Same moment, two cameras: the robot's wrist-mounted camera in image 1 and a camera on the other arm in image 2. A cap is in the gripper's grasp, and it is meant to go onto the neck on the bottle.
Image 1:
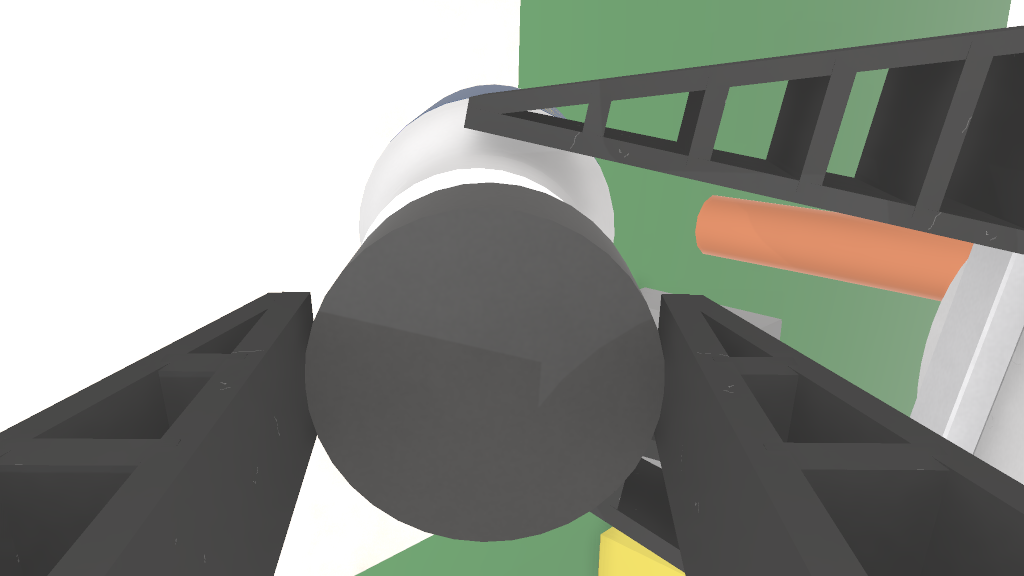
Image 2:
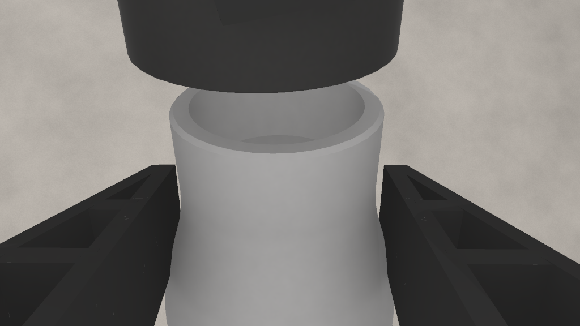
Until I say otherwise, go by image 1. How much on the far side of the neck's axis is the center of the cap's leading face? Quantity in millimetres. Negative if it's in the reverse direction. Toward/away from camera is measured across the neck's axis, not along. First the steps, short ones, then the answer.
Image 1: leading end at [488, 334], neck at [478, 294]
Image 2: leading end at [264, 41], neck at [277, 101]
Let g be the gap along the axis, d the offset away from image 1's camera, and s the offset to the right in image 1
s ≈ 2.1 mm
In image 1 it looks 5.2 mm out along the axis: 0.3 g + 0.95 d - 0.03 s = 5.2
In image 2 it looks 9.6 mm out along the axis: 0.91 g - 0.02 d - 0.41 s = 9.6
Solving: g = 11.5 mm, d = 1.9 mm
Answer: 1.9
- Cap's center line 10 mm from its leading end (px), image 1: [486, 361]
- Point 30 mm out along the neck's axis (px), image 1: [468, 370]
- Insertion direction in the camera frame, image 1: [0.00, -0.28, 0.96]
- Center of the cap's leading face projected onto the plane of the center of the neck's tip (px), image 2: [266, 107]
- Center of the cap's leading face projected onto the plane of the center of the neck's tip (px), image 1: [490, 308]
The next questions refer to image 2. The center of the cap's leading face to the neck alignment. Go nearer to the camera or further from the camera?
Further
